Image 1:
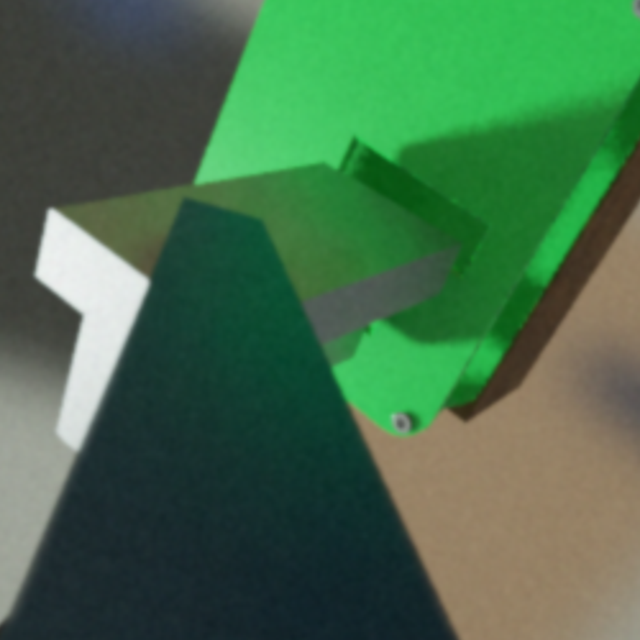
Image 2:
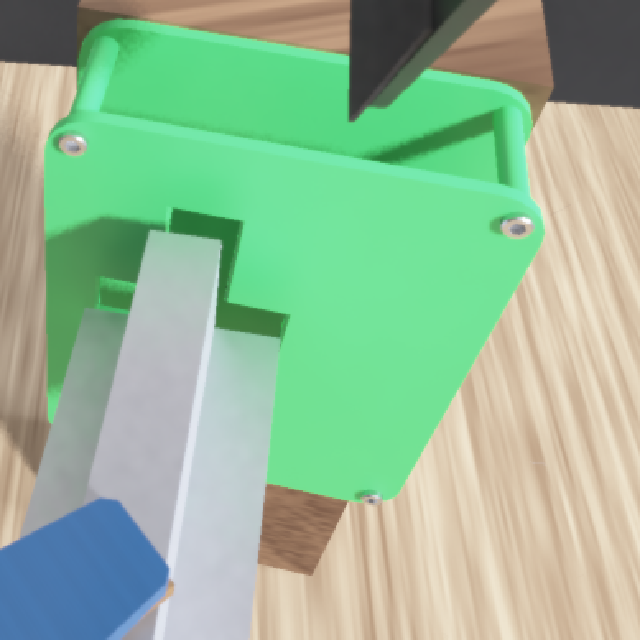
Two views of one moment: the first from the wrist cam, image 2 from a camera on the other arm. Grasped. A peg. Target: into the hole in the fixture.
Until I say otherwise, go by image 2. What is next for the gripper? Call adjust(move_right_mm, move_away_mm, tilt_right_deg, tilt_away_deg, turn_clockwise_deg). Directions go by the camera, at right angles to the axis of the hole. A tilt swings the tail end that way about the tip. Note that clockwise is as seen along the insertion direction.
adjust(1.5, 3.8, 0, 2, 4)
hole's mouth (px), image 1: [382, 251]
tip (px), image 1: [360, 274]
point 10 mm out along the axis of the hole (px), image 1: [360, 258]
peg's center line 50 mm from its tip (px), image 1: [215, 326]
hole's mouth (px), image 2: [194, 278]
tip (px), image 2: [182, 302]
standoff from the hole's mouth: 8.8 mm
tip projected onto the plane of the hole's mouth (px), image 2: [189, 265]
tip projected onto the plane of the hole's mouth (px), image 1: [380, 268]

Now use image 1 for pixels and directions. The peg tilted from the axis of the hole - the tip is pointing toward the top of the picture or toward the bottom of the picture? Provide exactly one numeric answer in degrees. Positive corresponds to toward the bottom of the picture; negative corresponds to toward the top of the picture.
-1

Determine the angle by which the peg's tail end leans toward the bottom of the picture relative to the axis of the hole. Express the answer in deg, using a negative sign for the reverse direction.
1
